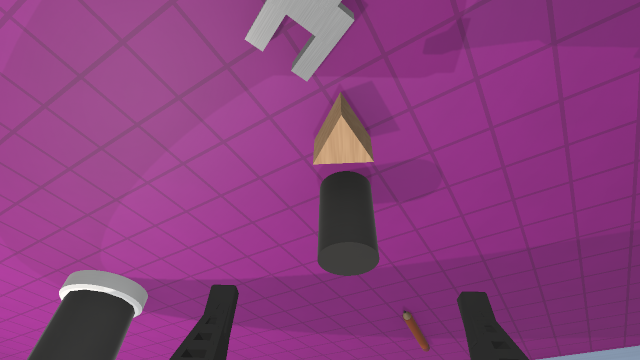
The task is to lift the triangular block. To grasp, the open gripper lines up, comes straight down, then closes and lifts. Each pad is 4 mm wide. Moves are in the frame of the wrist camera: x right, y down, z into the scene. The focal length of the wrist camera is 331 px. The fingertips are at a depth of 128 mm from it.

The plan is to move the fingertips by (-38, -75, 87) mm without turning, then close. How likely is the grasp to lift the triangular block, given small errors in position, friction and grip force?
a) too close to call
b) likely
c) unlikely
c

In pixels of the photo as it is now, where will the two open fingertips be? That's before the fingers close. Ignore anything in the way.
(213, 129) and (344, 132)

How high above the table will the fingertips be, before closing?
12 mm
